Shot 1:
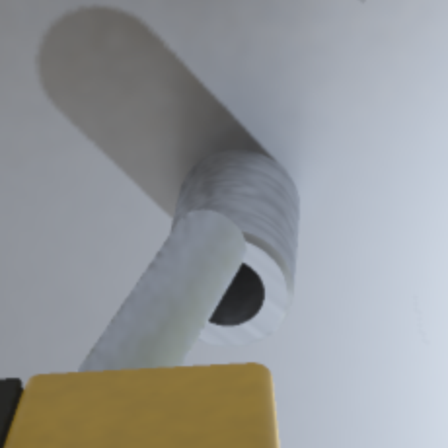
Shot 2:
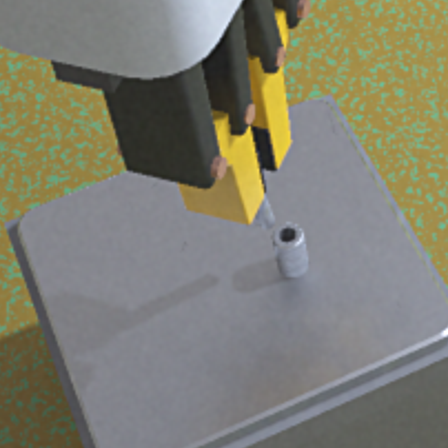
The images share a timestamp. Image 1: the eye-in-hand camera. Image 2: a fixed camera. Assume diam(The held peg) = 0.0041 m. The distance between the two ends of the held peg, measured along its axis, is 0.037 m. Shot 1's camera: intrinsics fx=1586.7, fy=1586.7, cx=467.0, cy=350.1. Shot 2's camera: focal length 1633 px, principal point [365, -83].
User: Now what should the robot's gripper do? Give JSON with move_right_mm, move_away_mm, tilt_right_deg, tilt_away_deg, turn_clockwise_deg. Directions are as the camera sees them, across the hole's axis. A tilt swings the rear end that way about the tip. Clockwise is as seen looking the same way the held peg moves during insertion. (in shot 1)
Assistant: {"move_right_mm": 1.3, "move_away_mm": 4.8, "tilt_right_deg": 12, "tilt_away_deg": -7, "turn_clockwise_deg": 0}
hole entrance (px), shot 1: [226, 292]
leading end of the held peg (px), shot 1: [210, 242]
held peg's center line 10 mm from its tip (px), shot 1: [147, 342]
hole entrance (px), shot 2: [287, 235]
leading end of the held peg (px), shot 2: [266, 221]
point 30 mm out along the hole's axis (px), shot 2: [272, 155]
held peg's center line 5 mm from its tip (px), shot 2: [263, 213]
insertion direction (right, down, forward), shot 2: [0.09, 0.74, 0.66]
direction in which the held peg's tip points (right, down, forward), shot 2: [0.11, 0.56, 0.82]
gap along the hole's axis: 4 mm
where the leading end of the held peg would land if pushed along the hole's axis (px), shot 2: [268, 230]
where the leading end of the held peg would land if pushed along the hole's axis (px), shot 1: [215, 214]
